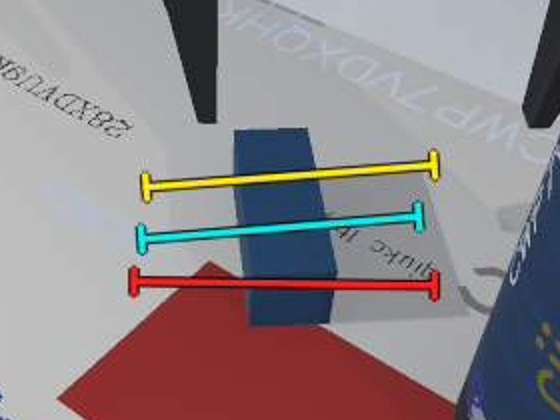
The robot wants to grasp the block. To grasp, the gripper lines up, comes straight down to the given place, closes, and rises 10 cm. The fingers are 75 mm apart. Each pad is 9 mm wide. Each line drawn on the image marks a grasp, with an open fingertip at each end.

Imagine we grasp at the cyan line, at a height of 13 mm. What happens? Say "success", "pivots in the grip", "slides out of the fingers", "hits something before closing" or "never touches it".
success
